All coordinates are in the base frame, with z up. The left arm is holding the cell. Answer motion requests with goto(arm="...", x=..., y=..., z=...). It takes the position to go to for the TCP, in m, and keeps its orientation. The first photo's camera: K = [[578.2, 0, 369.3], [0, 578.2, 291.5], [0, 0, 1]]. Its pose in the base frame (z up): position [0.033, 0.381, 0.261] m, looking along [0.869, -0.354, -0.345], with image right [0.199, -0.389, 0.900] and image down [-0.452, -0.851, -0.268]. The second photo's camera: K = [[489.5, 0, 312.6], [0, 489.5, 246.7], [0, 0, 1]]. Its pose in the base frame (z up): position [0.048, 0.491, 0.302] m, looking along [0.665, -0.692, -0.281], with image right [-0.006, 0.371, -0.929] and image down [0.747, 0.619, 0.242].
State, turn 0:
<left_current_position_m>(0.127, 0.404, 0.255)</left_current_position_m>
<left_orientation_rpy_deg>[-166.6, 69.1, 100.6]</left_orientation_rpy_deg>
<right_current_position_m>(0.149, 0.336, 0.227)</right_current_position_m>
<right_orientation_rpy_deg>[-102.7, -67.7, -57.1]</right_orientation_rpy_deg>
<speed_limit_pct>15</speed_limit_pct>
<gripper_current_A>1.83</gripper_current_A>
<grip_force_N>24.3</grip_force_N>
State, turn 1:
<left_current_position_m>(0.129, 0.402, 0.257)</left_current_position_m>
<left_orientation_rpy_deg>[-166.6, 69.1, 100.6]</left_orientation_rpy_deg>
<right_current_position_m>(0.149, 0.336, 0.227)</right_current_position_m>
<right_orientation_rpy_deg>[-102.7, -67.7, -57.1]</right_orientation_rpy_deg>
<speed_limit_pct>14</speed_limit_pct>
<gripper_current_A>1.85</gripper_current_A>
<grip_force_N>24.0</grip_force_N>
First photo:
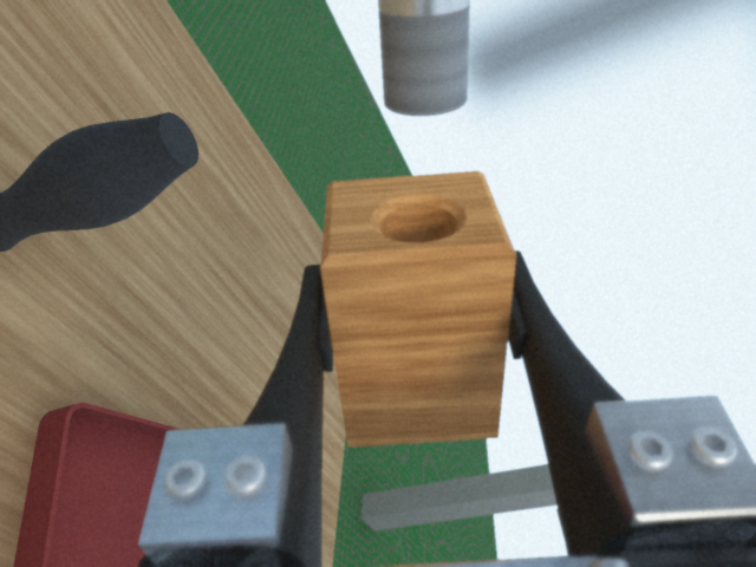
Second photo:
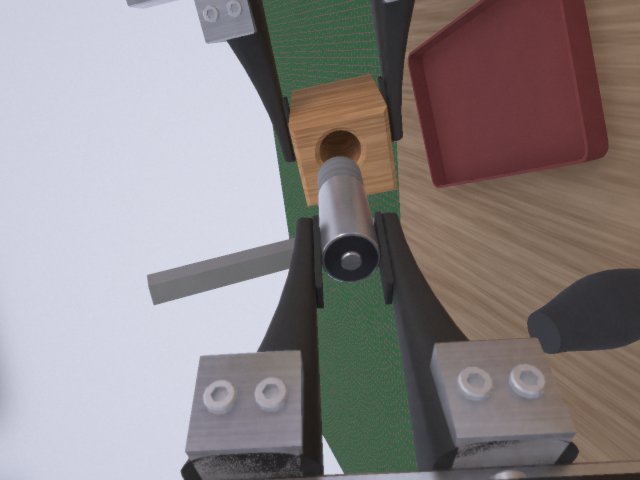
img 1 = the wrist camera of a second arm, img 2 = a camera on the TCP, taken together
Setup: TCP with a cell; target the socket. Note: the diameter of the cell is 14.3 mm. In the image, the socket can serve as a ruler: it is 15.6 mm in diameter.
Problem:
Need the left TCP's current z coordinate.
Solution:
0.257 m

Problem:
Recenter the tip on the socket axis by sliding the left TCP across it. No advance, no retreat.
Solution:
goto(arm="left", x=0.129, y=0.403, z=0.255)
